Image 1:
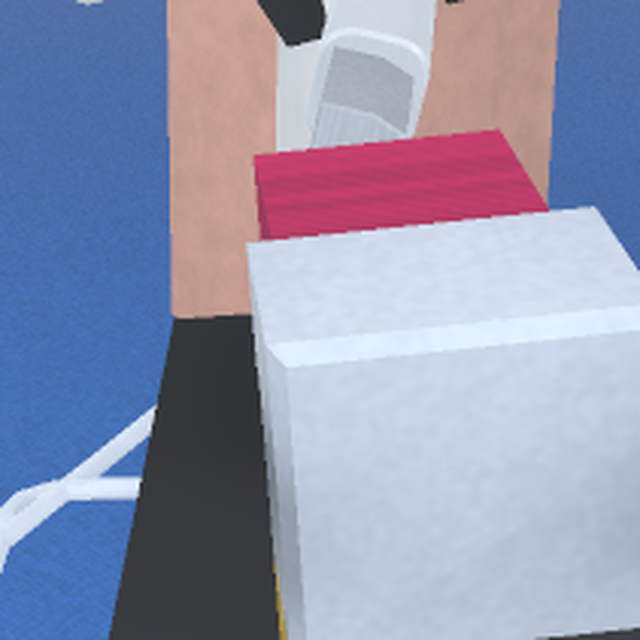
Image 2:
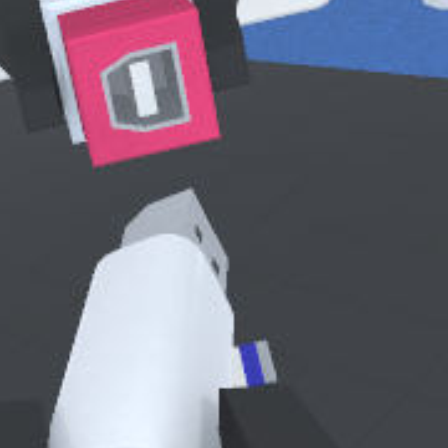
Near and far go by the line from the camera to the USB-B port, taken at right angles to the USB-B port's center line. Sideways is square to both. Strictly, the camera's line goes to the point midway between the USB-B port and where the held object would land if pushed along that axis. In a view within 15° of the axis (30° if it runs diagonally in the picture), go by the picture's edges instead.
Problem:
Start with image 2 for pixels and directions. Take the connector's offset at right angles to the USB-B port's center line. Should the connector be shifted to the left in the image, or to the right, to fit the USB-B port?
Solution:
It should be shifted to the right.
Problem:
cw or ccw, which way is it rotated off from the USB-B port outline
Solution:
ccw
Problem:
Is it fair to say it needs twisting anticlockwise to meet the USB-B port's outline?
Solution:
No
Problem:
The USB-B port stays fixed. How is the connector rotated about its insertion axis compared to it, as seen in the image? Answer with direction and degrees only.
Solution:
counterclockwise 15.0 degrees
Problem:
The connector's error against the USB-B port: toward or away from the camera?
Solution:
Away
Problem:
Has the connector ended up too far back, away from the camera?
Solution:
Yes
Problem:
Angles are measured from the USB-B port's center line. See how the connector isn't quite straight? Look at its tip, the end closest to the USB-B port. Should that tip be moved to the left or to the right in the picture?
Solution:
Left
